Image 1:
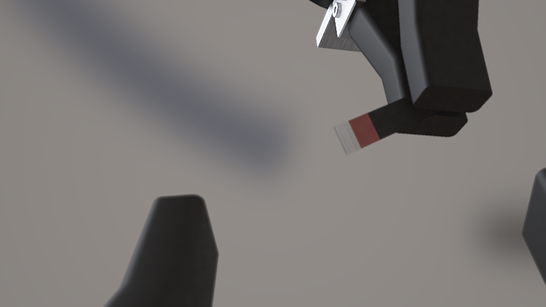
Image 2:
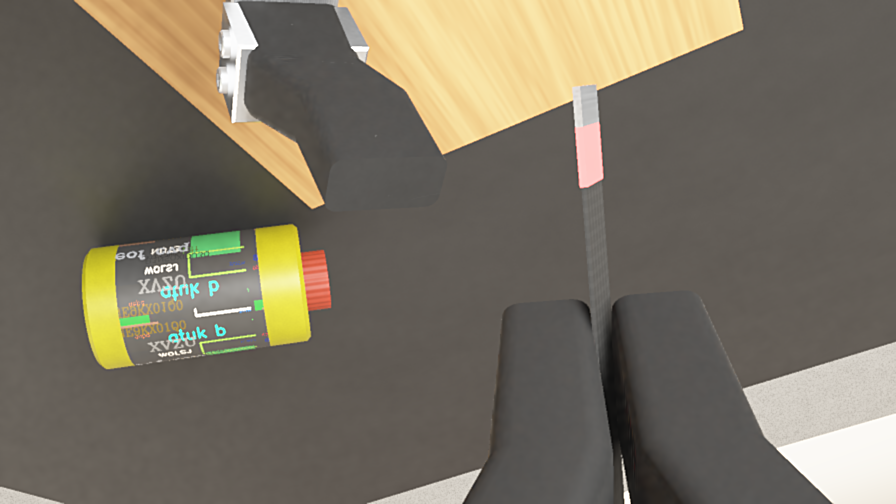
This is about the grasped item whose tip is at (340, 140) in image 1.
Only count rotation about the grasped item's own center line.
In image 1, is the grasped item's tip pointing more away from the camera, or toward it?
Toward
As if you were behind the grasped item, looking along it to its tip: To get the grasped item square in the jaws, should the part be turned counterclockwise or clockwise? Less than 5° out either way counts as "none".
Clockwise
